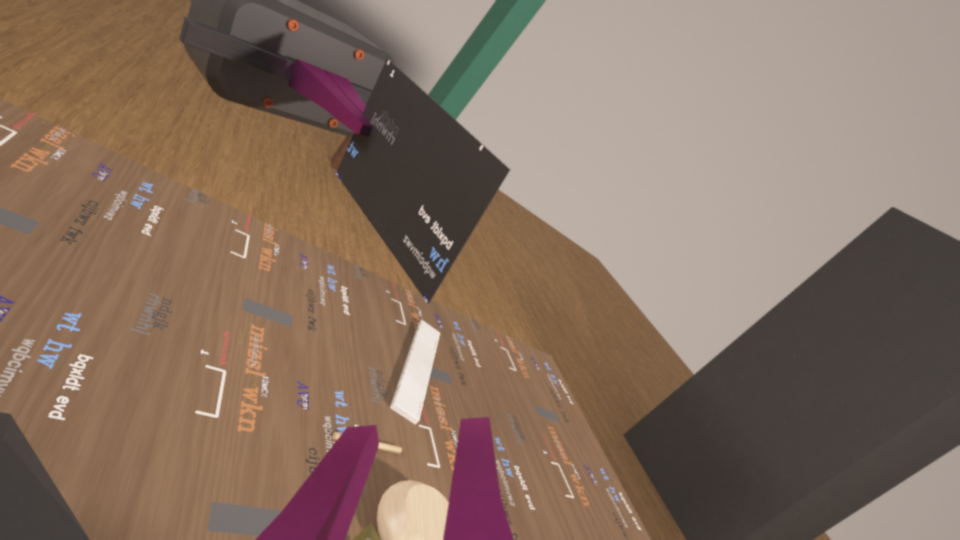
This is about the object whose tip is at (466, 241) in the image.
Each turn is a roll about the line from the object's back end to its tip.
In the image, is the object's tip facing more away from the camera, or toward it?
Toward
